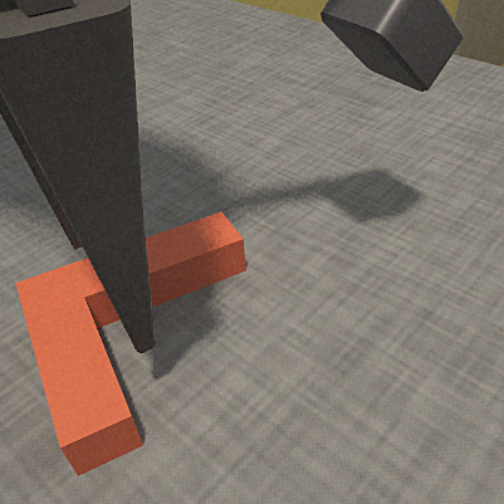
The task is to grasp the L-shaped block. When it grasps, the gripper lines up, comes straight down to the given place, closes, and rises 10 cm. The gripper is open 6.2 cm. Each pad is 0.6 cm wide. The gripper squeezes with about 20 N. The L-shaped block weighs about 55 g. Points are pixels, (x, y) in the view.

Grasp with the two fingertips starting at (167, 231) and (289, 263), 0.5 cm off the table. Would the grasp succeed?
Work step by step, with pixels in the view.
Way in: clear.
The fingers overlap it by 1.3 cm from their tips.
They meet a corner or a slope.
That's too steep for friction to hold.
Answer: No.
